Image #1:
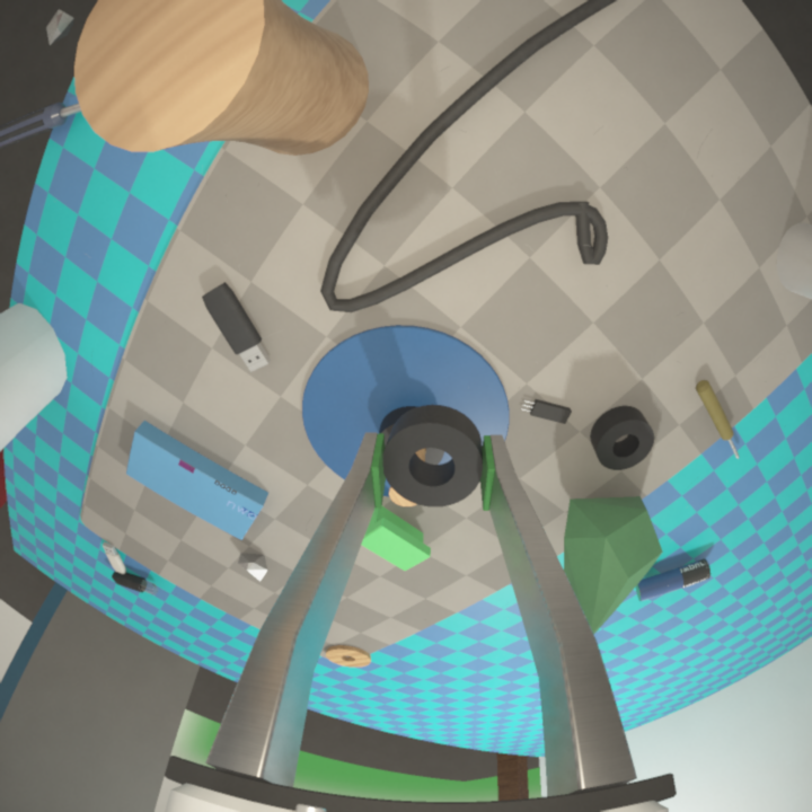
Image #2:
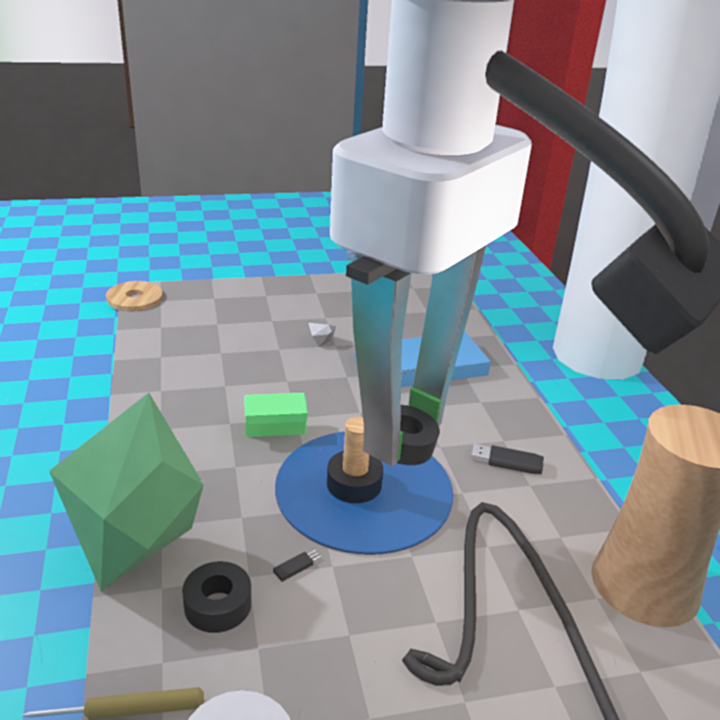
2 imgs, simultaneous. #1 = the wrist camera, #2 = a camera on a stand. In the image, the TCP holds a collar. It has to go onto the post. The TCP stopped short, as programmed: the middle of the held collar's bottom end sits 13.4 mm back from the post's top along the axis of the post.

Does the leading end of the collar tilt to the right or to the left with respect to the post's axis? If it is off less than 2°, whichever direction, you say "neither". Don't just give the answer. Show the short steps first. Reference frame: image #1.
Leading end at [435, 446]
10 mm back along its center line: [432, 461]
If it were straight, that would be at [435, 464]
The difference has a component of 2.4 px to the left
At about 2.83 px/mm, that's 2.4 / 2.83 = 0.8 mm
Its rear end leans asin(0.8 / 10) = 5° that way, so its leading end points to the right
Final answer: Right
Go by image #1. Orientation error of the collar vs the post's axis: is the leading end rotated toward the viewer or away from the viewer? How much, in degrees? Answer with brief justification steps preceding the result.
If it were straight, the collar would be seen about 38° from end-on
It's seen about 32° from end-on
Its rear end leans 38 - 32 = 6° toward the viewer, so its leading end points away from the viewer
Final answer: Away, 6°
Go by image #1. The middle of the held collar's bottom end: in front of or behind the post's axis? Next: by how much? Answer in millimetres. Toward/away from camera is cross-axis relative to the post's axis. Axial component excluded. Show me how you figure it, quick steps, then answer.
Image #1: leading end at [435, 446], post at [406, 494]
Image #2: leading end at [402, 444], post at [358, 424]
Let g be the gap along the axis, d the offset away from image #1's camera, and s the offset to the right in image #1
s ≈ 10.7 mm
In image #1 it looks -18.8 mm out along the axis: 0.71 g + 0.71 d - 0.03 s = -18.8
In image #2 it looks 24.9 mm across the axis (right is positive): -0.8 d - 0.6 s = 24.9
Solving: g = 13.1 mm, d = -39.1 mm
Final answer: In front, 39.1 mm
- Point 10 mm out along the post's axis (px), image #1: [404, 510]
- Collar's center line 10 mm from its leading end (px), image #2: [406, 430]
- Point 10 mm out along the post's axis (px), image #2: [359, 411]
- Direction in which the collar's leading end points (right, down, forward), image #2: [-0.20, 0.82, 0.54]
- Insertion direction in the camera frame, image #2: [-0.06, 0.84, 0.54]
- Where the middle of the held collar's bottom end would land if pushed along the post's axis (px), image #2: [400, 463]
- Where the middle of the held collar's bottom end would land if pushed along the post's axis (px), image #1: [435, 425]
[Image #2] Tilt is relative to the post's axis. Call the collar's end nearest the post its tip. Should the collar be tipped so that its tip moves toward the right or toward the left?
Its tip should move toward the right.
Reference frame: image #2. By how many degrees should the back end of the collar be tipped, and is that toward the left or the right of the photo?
8°, toward the left.
